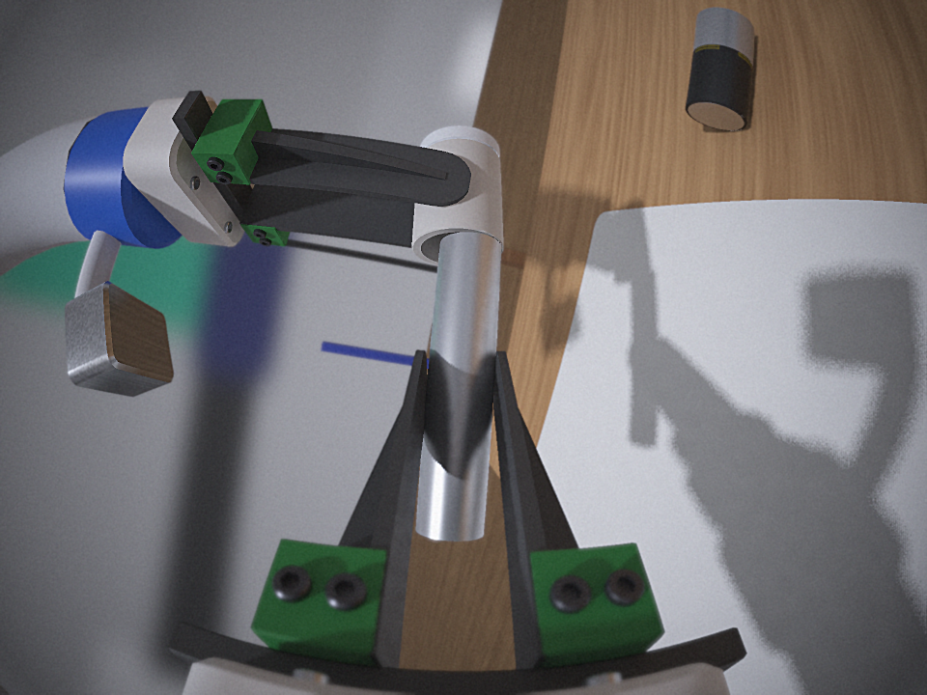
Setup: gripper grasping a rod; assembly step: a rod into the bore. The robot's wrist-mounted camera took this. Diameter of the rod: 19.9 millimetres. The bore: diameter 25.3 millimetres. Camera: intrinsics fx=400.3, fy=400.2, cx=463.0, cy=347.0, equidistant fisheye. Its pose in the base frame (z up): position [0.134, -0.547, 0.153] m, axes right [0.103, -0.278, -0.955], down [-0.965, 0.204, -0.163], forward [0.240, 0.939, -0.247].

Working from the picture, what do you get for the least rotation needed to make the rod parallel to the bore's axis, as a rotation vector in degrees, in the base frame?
[0, -3, 2]
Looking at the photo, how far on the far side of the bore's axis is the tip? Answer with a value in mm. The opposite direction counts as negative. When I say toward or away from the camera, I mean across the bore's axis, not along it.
-7.1
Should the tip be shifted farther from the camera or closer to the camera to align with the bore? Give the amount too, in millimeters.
farther, 7.1 mm
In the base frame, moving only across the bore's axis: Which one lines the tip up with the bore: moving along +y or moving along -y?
+y
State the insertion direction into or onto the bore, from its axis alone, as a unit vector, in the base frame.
[1.00, 0.00, 0.10]
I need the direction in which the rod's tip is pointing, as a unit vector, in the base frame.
[1.00, -0.03, 0.04]
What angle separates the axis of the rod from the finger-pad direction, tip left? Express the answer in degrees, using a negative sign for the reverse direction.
-4
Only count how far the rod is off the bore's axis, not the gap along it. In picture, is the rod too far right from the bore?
Yes
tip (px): x=470, y=246
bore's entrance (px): x=457, y=250
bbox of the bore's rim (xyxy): [420, 232, 494, 264]
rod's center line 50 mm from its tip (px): x=459, y=403
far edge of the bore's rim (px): x=458, y=265
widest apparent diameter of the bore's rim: 74 px
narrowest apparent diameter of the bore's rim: 32 px
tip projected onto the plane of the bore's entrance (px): x=470, y=240
